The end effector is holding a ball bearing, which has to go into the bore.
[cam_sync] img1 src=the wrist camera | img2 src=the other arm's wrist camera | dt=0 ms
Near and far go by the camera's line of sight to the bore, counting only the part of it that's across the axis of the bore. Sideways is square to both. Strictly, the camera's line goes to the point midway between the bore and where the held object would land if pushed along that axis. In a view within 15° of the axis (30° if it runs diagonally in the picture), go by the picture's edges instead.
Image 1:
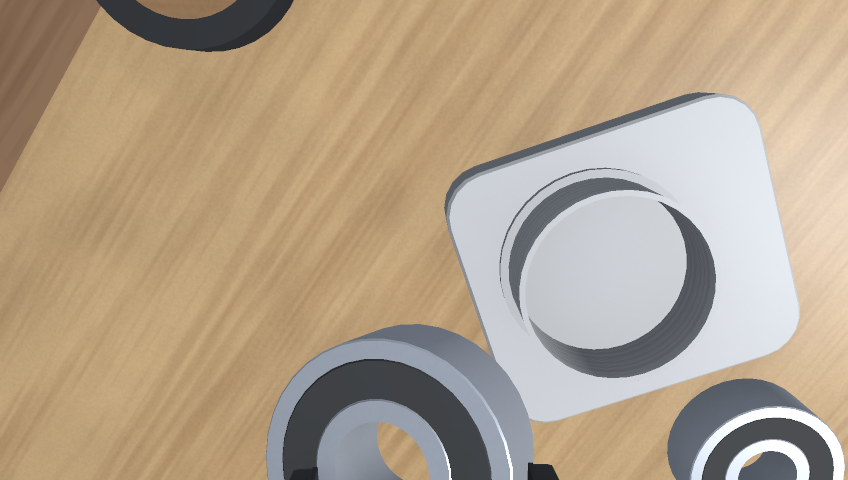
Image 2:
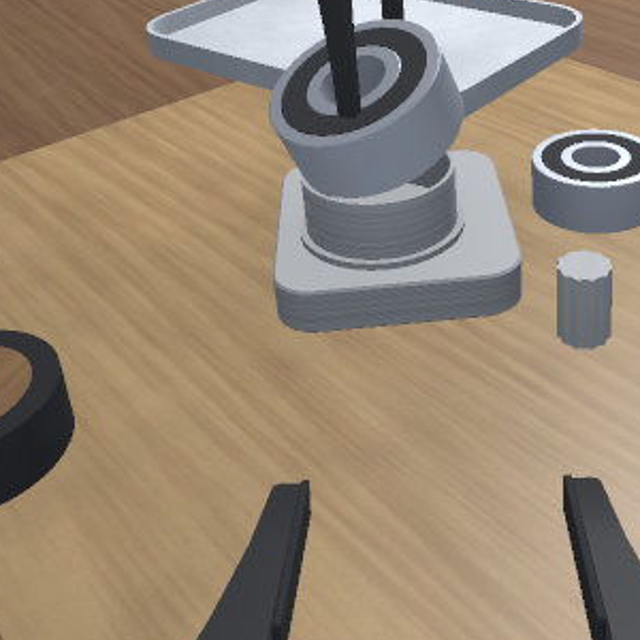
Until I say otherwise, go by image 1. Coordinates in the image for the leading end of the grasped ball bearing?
(417, 440)

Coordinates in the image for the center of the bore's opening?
(620, 290)

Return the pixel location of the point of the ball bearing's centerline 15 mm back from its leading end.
(384, 469)

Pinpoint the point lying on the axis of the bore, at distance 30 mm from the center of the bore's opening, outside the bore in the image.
(671, 344)

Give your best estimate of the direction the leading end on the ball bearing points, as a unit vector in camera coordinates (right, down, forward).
[0.33, -0.02, 0.94]

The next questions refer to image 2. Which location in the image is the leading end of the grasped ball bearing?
(380, 130)

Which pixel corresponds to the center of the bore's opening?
(377, 166)

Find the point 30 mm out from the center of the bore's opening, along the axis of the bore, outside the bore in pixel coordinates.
(369, 67)

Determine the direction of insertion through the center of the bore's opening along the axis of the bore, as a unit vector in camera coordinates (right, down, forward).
[0.05, 0.90, 0.43]

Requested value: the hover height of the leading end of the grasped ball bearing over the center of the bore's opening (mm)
33 mm

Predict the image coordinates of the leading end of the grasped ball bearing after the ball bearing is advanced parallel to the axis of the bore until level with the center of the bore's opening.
(390, 253)

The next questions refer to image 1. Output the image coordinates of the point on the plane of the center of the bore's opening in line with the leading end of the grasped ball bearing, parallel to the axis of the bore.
(417, 361)

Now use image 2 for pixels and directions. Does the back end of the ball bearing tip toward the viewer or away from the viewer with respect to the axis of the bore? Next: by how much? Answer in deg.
toward, 16°

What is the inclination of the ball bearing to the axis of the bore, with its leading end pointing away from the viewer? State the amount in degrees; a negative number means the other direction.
16

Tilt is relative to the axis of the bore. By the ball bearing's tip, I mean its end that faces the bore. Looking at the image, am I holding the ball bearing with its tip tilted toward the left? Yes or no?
No

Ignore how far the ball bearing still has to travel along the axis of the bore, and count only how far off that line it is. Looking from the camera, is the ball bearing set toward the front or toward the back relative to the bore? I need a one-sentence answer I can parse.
It is set toward the front.

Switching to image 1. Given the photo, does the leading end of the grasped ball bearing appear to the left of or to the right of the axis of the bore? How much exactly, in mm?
left, 47 mm

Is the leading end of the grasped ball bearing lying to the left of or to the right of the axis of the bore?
left
